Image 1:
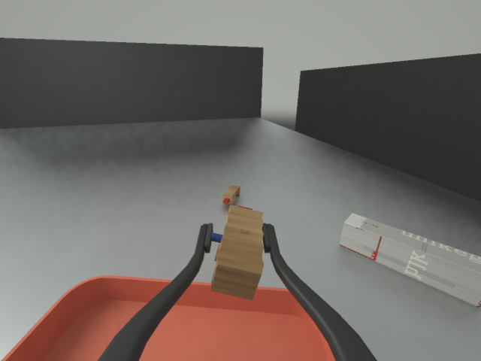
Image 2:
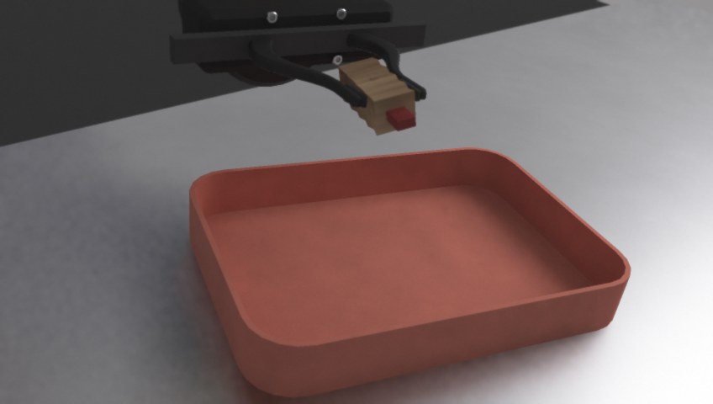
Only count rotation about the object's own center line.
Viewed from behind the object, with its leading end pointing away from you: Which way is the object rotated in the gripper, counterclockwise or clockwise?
clockwise
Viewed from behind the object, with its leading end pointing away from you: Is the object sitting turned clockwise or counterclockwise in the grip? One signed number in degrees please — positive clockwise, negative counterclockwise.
+12
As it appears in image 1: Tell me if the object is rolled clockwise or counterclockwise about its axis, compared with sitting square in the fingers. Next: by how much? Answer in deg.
clockwise, 12 degrees
